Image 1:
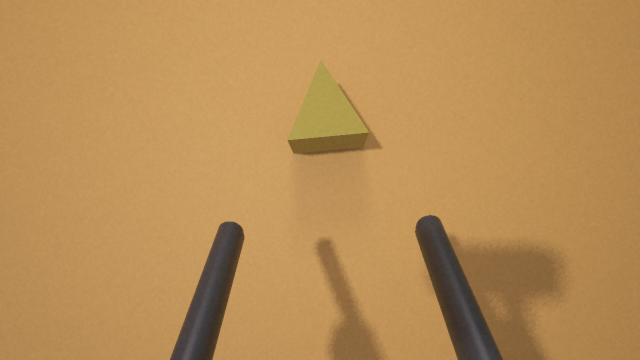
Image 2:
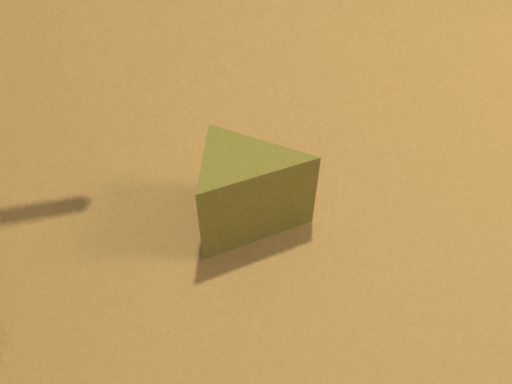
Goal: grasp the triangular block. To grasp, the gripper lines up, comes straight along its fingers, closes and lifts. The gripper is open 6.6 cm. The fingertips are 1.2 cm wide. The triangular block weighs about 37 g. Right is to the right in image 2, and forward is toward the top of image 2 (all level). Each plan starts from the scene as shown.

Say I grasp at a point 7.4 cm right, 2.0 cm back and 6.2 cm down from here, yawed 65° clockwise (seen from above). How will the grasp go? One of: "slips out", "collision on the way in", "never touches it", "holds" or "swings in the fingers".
slips out

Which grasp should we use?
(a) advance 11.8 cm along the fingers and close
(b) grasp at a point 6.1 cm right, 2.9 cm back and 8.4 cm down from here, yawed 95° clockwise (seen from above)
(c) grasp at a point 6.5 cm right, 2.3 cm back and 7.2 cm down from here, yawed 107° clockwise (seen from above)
(a)

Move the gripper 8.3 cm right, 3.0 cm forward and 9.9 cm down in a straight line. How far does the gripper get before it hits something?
About 8.7 cm
